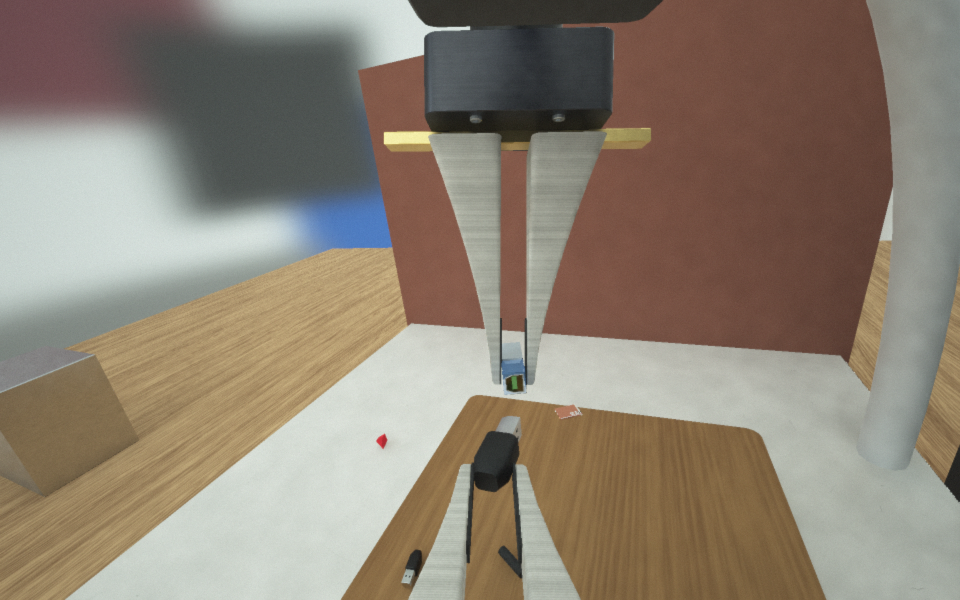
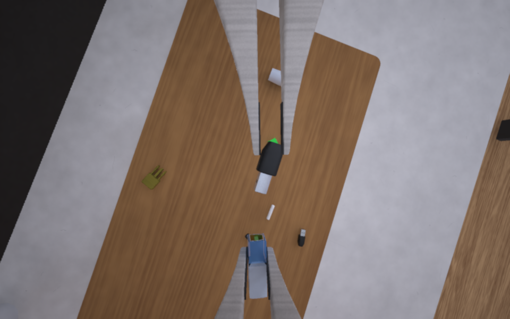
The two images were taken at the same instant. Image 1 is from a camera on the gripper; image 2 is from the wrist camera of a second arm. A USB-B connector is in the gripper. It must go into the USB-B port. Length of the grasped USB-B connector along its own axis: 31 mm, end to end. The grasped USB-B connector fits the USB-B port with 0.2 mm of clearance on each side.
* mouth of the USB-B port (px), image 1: [514, 383]
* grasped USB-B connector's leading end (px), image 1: [512, 424]
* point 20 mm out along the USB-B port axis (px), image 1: [517, 408]
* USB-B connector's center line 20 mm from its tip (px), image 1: [496, 458]
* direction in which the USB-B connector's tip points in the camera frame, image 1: [0.34, -0.31, 0.89]
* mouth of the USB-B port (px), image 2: [256, 237]
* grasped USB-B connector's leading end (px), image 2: [259, 191]
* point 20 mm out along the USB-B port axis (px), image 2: [255, 204]
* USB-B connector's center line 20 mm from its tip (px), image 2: [269, 160]
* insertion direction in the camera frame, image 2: [0.02, 1.00, 0.06]
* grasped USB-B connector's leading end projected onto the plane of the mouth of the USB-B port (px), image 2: [260, 235]
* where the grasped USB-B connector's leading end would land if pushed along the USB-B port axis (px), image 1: [508, 388]
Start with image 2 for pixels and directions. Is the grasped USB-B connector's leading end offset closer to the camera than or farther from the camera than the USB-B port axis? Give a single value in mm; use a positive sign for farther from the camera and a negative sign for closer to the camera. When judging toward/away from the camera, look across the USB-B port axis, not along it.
2.6
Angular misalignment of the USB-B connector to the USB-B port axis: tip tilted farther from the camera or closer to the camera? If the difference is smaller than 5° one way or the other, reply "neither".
neither
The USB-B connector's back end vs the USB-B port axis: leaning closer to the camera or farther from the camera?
farther
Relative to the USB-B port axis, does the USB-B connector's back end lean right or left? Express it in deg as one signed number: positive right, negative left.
18.7
